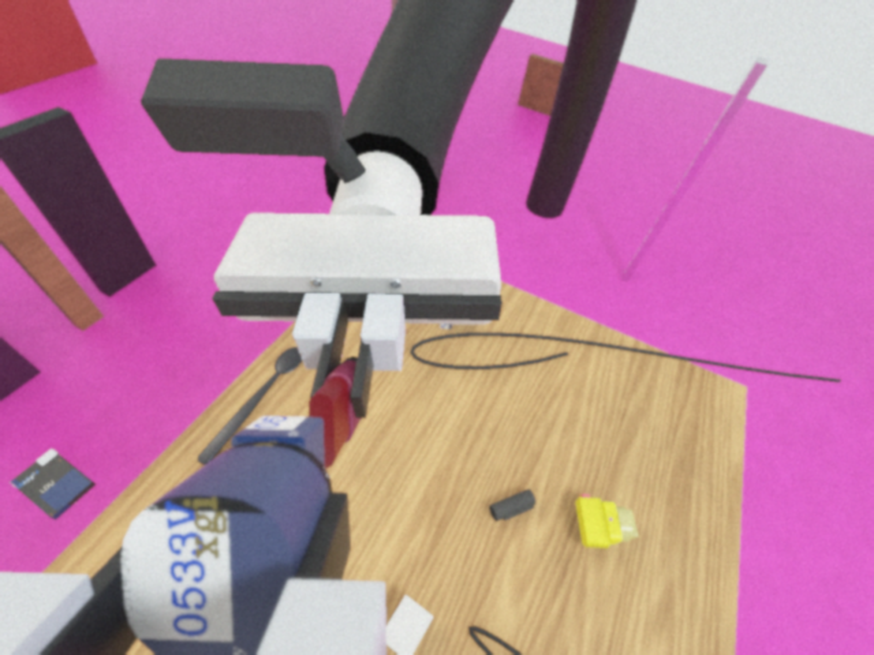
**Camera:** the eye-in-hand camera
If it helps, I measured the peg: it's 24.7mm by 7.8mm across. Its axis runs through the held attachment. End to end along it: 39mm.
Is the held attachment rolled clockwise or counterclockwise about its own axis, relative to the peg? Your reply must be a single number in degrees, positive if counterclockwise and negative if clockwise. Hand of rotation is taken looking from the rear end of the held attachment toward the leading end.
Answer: 0
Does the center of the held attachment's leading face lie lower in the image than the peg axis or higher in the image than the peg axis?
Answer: lower
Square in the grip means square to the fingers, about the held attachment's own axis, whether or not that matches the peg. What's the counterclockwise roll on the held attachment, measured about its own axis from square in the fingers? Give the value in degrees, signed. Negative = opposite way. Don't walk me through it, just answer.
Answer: 0
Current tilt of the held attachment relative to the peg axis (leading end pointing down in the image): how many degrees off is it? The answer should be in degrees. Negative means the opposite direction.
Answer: 3
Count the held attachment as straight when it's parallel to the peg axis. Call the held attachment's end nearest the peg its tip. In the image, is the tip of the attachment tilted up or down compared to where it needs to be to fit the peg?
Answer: down
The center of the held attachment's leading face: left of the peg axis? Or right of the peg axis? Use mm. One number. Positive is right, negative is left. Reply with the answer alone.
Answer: 0.2
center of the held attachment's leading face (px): (293, 479)
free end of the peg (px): (321, 431)
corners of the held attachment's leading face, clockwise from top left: (260, 415), (323, 417), (325, 541), (264, 539)
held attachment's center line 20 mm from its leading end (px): (258, 522)
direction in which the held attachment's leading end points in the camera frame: [0.02, -0.11, 0.99]
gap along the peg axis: 26.3 mm
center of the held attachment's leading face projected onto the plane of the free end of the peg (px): (322, 437)
